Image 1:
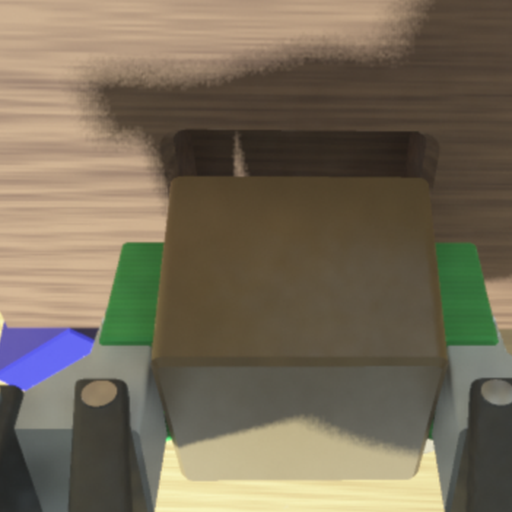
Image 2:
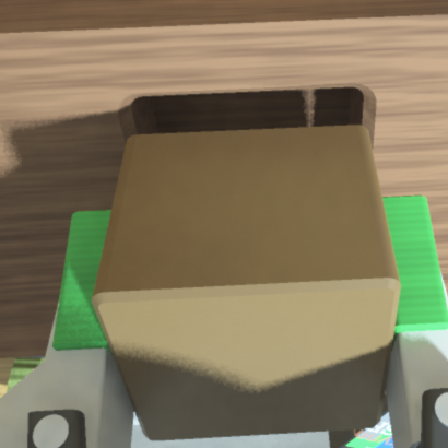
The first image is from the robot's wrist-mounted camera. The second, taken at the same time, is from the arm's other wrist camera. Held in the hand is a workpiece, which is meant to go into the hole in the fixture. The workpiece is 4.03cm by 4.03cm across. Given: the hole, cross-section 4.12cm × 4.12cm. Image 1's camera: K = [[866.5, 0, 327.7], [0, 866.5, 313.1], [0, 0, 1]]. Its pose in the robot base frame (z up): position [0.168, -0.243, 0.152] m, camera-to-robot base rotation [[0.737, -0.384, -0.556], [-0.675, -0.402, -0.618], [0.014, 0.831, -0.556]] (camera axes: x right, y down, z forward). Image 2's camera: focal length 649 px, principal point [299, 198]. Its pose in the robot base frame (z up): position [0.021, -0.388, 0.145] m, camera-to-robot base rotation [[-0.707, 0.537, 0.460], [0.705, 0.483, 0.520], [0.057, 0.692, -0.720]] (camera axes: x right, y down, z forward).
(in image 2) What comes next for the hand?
It's lined up and straight, so guide it straight in.
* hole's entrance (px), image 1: [300, 222]
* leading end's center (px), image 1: [300, 252]
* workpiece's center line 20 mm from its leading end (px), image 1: [300, 350]
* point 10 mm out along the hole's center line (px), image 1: [300, 267]
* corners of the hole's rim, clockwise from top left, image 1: [170, 138], [429, 140], [403, 289], [196, 288]
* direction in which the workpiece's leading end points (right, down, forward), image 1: [-0.02, -0.83, 0.56]
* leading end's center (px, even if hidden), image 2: [255, 212]
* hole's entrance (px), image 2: [254, 185]
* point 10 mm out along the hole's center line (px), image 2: [255, 222]
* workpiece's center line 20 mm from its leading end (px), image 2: [255, 298]
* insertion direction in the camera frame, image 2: [-0.06, -0.69, 0.72]
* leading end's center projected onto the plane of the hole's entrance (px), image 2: [254, 186]
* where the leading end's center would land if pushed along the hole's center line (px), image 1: [300, 221]
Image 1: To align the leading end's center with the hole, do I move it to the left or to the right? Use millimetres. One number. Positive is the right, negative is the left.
0
